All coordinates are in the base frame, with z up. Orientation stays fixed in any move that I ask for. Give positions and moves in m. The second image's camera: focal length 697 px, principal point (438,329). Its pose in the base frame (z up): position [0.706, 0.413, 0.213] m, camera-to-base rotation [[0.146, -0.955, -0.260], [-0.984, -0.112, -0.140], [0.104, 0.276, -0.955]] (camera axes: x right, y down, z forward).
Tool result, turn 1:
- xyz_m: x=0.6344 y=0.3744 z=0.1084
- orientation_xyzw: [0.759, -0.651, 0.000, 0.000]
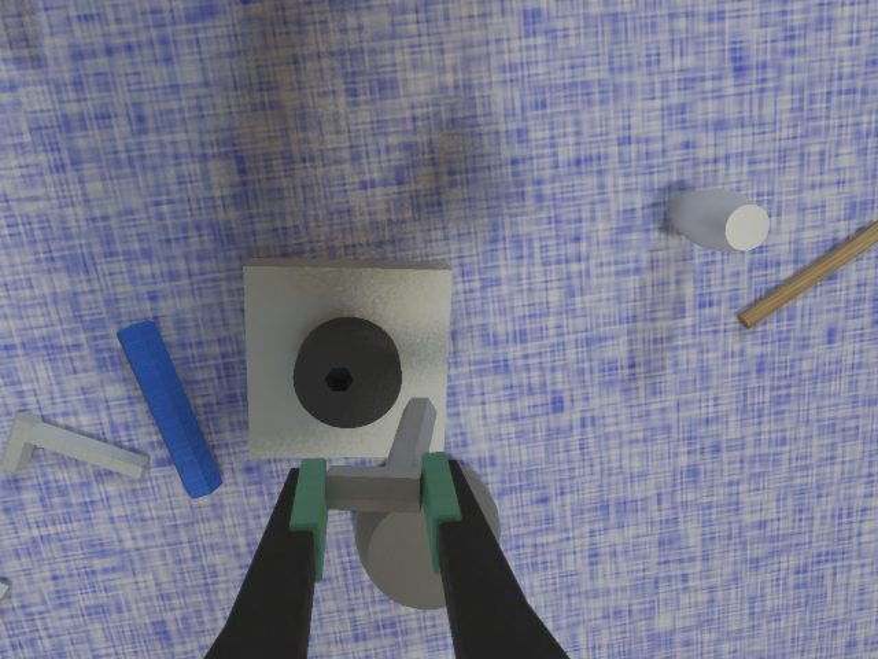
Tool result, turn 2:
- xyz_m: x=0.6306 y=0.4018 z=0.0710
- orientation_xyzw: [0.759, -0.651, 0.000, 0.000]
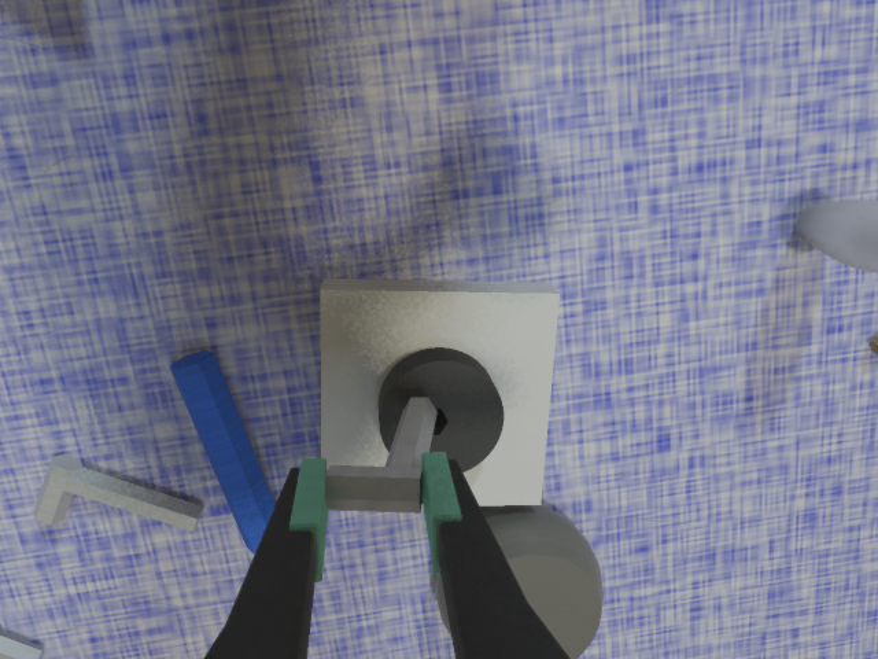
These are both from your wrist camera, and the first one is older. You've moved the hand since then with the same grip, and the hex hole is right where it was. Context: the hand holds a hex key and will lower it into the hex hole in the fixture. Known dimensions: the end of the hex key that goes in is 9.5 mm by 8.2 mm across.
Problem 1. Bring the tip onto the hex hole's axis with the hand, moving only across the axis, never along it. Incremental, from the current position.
x=-0.0060 y=-0.0048 z=0.0000
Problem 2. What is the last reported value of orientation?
[0.759, -0.651, 0.000, 0.000]
